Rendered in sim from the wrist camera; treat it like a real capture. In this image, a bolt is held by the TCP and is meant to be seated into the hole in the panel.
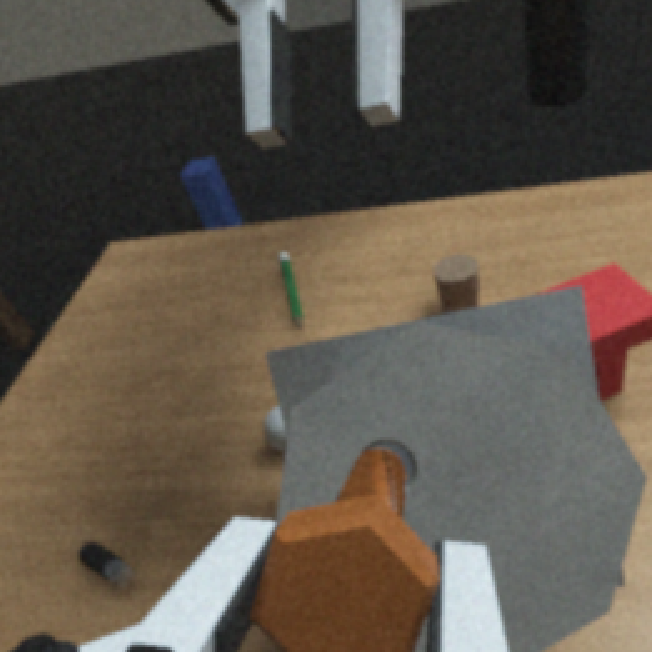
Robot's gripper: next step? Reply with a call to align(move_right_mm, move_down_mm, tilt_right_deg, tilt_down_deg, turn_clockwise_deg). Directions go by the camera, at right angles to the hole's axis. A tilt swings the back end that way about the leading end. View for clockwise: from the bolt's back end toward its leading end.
align(2.0, 0.3, -2, 1, 0)
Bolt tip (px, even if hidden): (379, 473)
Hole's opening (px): (386, 469)
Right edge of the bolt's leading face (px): (403, 473)
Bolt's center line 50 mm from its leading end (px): (369, 509)
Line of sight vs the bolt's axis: 12 degrees
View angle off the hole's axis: 13 degrees

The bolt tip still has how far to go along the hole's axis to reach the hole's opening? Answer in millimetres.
Unclear when looking along the axis: roughly 0 to 13 mm. A side view would help.
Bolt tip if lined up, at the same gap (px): (384, 474)
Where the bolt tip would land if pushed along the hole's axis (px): (381, 468)
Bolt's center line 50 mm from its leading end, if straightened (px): (362, 512)
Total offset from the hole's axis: 2.0 mm
